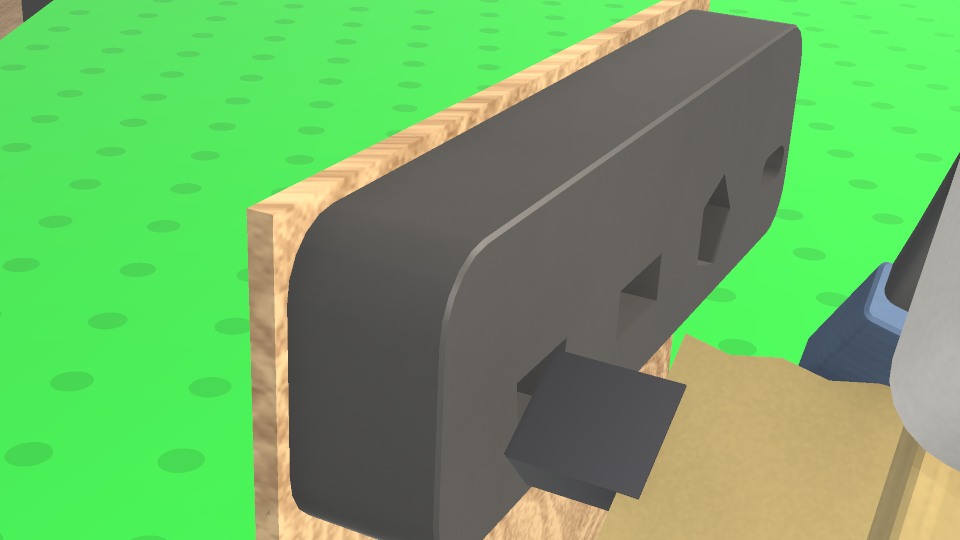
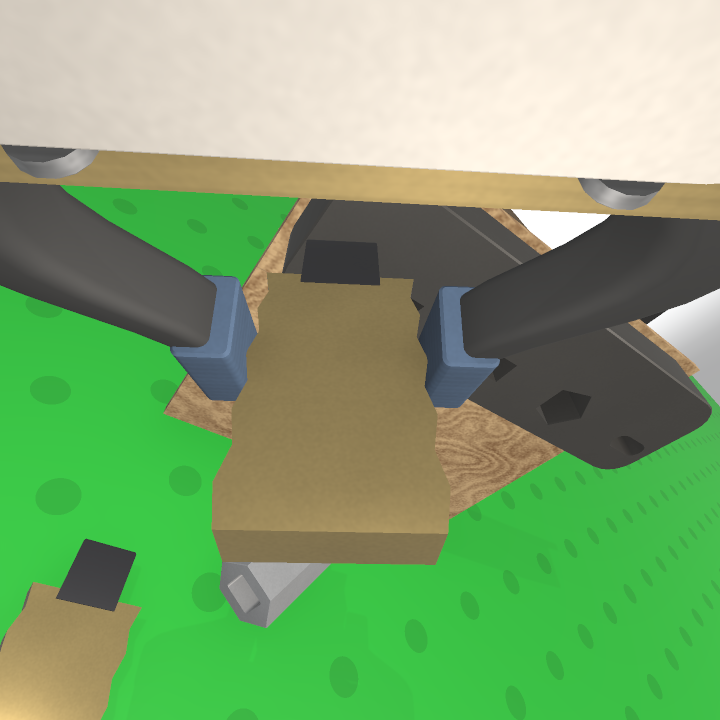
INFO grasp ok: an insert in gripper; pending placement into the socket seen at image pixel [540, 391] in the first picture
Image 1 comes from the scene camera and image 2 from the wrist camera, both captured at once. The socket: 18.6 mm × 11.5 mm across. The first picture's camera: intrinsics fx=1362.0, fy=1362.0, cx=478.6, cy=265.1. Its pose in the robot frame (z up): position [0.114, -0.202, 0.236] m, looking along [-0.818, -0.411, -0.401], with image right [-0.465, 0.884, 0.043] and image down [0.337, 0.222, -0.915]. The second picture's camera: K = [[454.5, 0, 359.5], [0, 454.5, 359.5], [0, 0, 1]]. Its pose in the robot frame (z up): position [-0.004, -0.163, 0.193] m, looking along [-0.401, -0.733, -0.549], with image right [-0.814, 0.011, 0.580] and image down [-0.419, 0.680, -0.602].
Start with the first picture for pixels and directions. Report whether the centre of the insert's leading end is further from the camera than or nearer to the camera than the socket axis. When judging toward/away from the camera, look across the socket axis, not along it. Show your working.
The first picture: leading end at [535, 421], socket at [540, 391]
The second picture: leading end at [341, 258], socket at [389, 304]
Let g be the gap along the axis, d the offset away from the first picture's camera, and s the offset downward in the first picture
s ≈ 4.5 mm
In the first picture it looks 0.5 mm out along the axis: 0.94 g + 0.35 d = 0.5
In the second picture it looks -13.3 mm out along the axis: 0.59 g + 0.78 d + 0.22 s = -13.3
Solving: g = 10.2 mm, d = -26.1 mm
Final answer: nearer
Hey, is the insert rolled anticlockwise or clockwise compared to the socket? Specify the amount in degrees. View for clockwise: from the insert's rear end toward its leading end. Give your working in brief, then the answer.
Across its leading end, its midline runs from [511, 471] to [559, 373]
Matched to the socket, that would run from [509, 447] to [560, 396]
So it's rolled about 32° anticlockwise
Final answer: anticlockwise, 32 deg
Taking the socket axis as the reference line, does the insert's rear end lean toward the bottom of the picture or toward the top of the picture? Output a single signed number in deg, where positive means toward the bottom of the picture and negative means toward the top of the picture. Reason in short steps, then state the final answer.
Leading end at [535, 421]
30 mm back along its center line: [743, 483]
If it were straight, that would be at [743, 483]
The difference has a component of 0.0 px toward the bottom of the picture
At about 7.72 px/mm, that's 0.0 / 7.72 = 0.0 mm
Its rear end leans asin(0.0 / 30) = 0° that way
Final answer: 0
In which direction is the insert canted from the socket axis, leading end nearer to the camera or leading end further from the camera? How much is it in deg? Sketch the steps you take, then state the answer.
If it were straight, the insert would be seen about 70° from end-on
It's seen about 70° from end-on
Its rear end leans 70 - 70 = 0°
Final answer: 0 deg
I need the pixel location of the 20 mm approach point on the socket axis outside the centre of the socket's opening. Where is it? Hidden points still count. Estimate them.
[657, 425]
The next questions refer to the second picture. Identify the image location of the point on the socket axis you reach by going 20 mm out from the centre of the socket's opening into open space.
[394, 346]
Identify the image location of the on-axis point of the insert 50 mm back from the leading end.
[336, 400]
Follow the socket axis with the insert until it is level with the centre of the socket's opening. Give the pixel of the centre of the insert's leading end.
[342, 239]
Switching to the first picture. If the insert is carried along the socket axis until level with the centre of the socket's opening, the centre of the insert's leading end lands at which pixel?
[470, 401]
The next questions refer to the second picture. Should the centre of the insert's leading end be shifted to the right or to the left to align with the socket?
right
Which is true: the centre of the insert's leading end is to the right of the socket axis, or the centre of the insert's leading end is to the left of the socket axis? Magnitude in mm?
left, 13.3 mm
